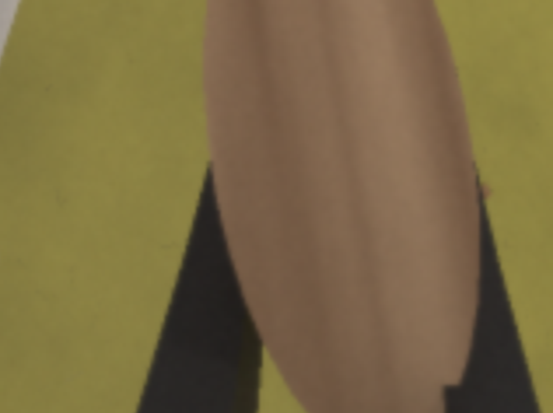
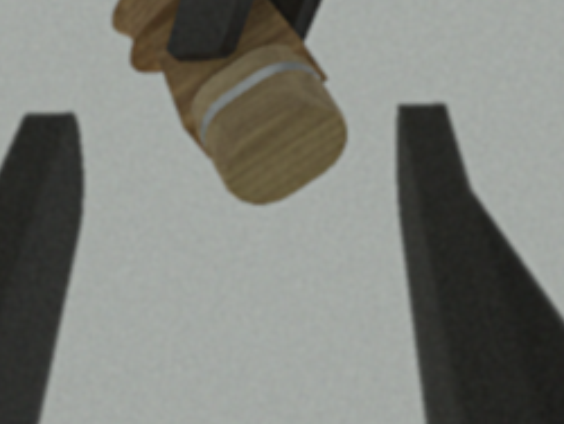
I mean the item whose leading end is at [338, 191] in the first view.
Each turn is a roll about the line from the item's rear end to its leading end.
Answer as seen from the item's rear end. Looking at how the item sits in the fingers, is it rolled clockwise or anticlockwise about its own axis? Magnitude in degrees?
Anticlockwise, 11°

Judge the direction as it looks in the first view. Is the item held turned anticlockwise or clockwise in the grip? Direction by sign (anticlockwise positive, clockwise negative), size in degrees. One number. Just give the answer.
11

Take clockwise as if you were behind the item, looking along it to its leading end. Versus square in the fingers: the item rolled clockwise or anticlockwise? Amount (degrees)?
Anticlockwise, 11°

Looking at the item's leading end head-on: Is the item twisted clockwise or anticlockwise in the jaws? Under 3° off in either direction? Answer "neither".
Clockwise
